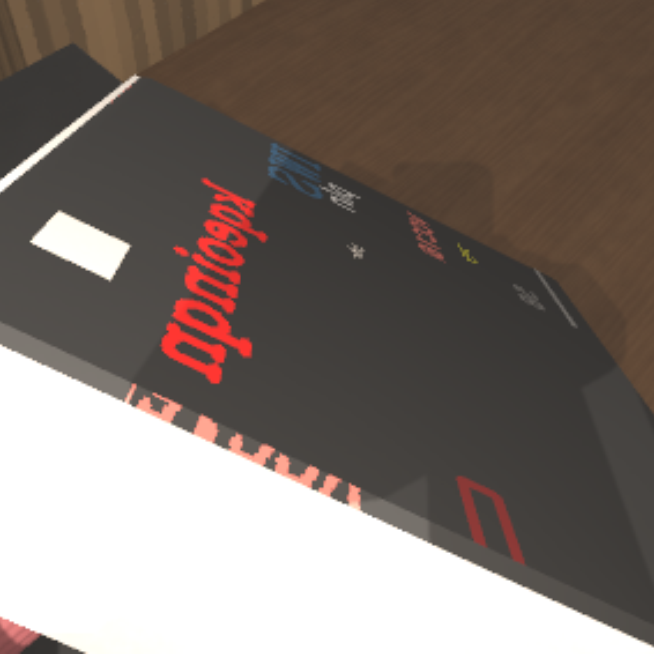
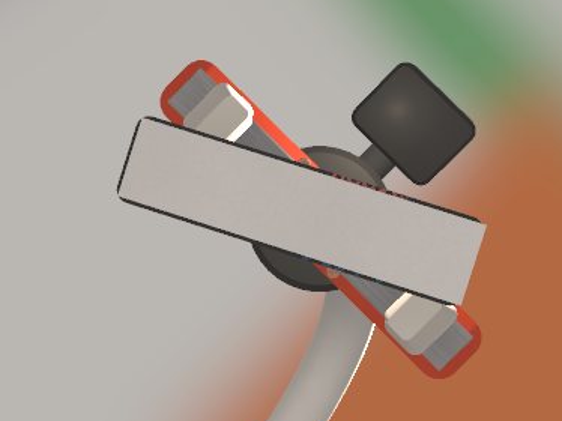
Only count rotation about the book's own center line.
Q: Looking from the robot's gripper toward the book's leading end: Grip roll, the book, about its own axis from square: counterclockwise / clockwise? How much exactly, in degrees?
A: Clockwise, 27°

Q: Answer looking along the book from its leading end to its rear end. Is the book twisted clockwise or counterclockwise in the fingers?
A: Counterclockwise

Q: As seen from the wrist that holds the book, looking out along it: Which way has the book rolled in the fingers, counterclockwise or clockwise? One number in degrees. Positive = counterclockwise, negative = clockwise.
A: -27

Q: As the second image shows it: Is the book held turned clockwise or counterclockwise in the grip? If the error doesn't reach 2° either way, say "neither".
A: Counterclockwise
